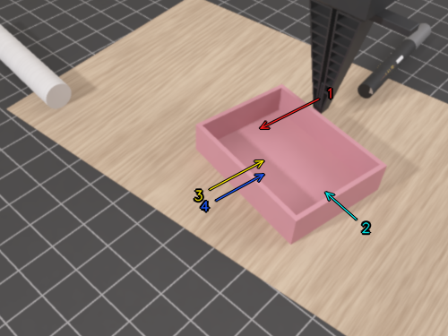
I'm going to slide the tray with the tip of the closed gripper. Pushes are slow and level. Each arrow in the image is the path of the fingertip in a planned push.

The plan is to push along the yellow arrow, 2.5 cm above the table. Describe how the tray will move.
It slides along with almost no turn.
